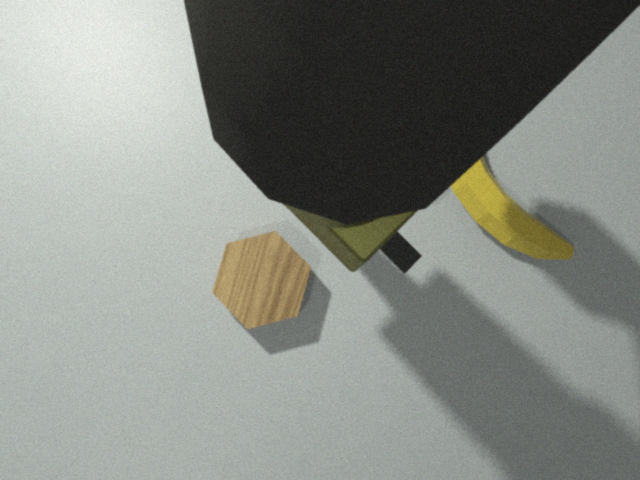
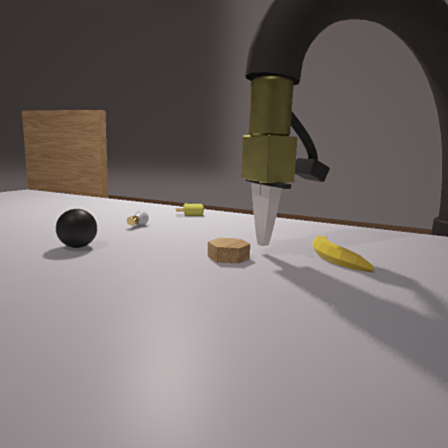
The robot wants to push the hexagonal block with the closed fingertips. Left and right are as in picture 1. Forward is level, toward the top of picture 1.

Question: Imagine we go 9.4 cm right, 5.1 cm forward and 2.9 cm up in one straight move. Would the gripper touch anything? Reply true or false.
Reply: false
